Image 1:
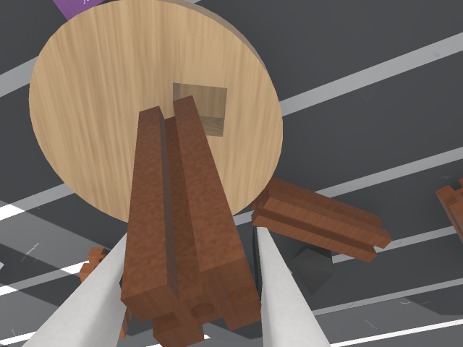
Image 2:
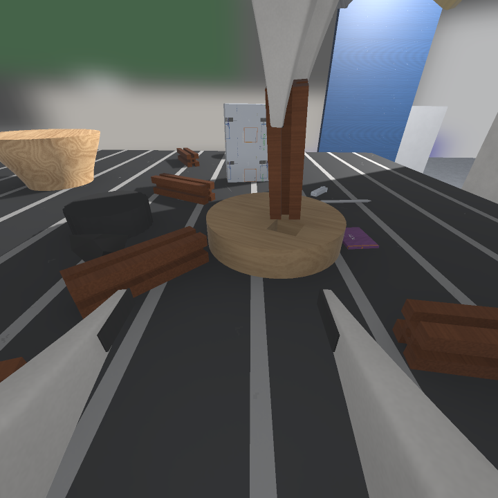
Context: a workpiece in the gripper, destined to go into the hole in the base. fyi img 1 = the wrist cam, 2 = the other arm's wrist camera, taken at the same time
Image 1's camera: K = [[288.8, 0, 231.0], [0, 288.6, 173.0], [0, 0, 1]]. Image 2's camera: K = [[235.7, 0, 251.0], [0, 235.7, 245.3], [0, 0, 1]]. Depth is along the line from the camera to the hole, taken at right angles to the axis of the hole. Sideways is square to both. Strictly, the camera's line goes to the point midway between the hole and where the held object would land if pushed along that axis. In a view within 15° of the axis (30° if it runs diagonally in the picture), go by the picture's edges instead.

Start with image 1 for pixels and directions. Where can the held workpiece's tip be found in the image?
(175, 127)
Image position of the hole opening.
(199, 111)
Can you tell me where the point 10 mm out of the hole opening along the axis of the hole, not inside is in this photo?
(196, 121)
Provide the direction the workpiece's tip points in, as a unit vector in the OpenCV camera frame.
[-0.22, -0.55, 0.80]
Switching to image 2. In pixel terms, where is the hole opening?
(286, 226)
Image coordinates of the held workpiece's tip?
(285, 211)
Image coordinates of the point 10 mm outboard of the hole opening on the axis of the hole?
(287, 212)
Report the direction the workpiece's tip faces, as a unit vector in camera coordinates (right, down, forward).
[0.08, 0.74, 0.67]
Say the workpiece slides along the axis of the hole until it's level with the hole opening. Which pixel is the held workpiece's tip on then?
(284, 220)
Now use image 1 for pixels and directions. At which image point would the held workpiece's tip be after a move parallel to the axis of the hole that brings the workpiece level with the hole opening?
(178, 119)
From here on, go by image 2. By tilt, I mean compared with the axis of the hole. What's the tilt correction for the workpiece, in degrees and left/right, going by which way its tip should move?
3.6° left
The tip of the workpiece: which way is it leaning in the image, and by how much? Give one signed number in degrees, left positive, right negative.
-3.6°
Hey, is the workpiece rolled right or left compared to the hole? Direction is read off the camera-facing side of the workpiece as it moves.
Right
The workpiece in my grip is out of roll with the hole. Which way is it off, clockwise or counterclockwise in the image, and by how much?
Counterclockwise, by 19.5°.
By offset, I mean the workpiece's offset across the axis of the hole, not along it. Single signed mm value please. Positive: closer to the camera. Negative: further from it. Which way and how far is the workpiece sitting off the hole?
-9.1
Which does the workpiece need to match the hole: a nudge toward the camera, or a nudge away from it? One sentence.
It needs a nudge toward the camera.
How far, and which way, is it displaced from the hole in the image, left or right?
1.6 mm left
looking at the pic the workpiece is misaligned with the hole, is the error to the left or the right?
to the left
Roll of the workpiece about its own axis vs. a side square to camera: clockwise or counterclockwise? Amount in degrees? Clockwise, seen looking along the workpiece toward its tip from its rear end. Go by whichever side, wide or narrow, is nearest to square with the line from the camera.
Clockwise, 1.4 degrees
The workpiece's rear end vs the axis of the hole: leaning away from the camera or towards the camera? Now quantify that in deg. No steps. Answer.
Towards, 12.1 degrees
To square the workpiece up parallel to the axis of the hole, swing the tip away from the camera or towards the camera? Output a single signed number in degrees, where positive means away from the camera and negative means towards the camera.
-12.1
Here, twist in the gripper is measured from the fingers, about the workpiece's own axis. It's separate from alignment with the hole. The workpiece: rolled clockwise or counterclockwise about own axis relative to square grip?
Counterclockwise
